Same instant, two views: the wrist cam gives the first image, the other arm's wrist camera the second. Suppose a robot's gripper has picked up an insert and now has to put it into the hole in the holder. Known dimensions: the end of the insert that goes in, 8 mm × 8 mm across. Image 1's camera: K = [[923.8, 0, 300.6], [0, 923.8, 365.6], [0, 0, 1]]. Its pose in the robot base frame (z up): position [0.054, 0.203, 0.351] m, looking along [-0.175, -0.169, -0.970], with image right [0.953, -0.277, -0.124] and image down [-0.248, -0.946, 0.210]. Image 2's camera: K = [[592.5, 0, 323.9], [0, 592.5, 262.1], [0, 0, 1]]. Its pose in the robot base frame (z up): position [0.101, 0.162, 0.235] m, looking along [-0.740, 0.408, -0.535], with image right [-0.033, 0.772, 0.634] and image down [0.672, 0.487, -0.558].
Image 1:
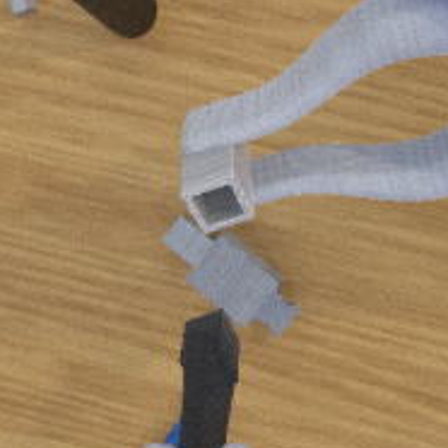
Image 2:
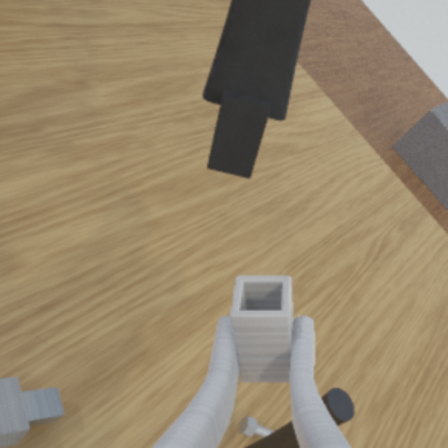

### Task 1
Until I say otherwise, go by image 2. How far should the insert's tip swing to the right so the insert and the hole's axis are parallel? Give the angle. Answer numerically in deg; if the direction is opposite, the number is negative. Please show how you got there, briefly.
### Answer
Tip at (230, 161)
20 mm back along its center line: (255, 65)
If it were straight, that would be at (217, 56)
The difference has a component of 36.2 px to the right
At about 6.19 px/mm, that's 36.2 / 6.19 = 5.8 mm
Its tail end leans asin(5.8 / 20) = 17° that way, so its tip points to the left
So: 17

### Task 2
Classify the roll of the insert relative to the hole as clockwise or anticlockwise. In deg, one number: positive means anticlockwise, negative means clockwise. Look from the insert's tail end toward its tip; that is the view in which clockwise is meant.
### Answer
1

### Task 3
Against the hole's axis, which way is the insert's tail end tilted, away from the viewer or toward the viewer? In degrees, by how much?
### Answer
toward, 7 degrees

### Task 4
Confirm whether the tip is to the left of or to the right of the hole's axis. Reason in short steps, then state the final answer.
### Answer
Tip at (230, 161), hole at (261, 294)
Gap along the axis ≈ 31.4 mm
Pushed straight in, it lands at (245, 282)
Its miss has a component of 14.5 px to the left
Scale that way ≈ 4.6 px/mm
Offset = 14.5 / 4.6 = 3.2 mm
So: left

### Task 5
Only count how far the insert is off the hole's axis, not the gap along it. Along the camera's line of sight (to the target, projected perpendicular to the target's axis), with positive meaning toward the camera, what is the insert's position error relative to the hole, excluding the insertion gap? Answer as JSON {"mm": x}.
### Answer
{"mm": -4.2}

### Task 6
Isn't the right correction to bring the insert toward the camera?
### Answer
Yes

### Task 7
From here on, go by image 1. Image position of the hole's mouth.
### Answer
(218, 206)

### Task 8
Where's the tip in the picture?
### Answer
(212, 330)

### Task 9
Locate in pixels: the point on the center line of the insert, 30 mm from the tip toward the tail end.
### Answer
(204, 418)

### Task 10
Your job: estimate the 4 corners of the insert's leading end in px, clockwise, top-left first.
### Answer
(186, 321), (222, 308), (238, 339), (203, 352)

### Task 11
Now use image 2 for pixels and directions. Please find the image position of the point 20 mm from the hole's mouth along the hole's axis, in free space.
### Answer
(254, 221)

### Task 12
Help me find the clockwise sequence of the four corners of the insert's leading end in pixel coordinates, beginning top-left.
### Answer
(212, 144), (252, 154), (249, 179), (207, 168)

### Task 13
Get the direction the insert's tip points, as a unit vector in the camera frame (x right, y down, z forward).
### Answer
[-0.31, 0.66, 0.69]

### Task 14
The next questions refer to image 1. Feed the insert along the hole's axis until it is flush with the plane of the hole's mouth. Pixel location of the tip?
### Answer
(210, 224)
